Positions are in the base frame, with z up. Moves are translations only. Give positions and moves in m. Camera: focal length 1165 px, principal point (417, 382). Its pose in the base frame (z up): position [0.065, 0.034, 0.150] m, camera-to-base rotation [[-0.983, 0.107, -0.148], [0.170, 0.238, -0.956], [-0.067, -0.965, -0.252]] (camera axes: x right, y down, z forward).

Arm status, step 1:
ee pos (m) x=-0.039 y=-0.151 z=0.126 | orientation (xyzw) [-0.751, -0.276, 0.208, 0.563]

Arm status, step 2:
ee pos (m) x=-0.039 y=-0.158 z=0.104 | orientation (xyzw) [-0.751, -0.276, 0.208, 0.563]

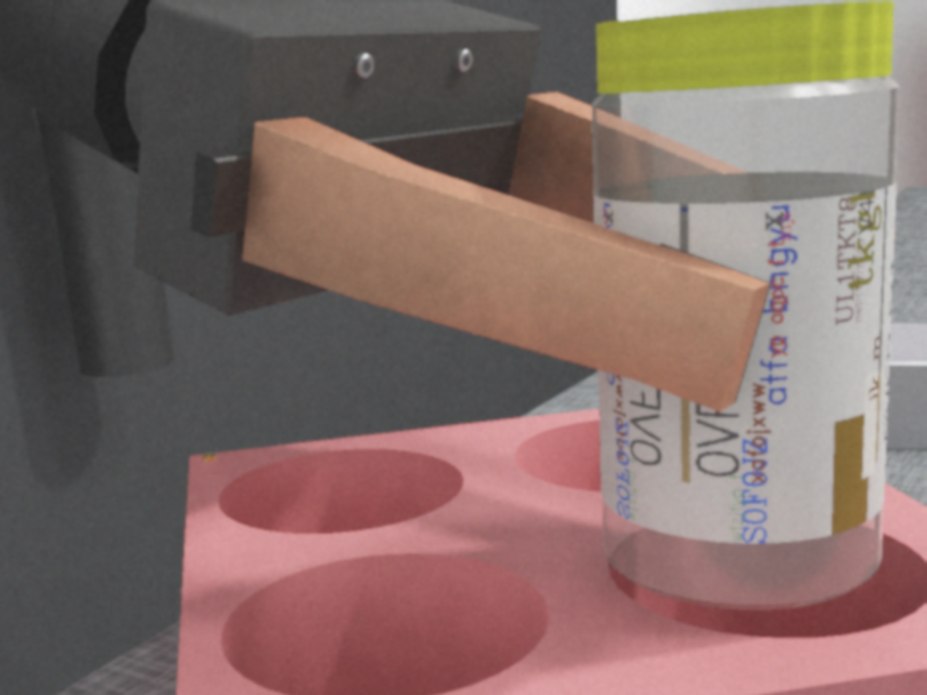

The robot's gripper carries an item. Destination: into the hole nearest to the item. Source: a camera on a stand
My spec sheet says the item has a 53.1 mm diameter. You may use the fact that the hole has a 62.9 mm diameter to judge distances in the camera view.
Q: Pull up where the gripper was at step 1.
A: x=-0.039 y=-0.151 z=0.126

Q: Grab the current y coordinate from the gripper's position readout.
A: -0.158
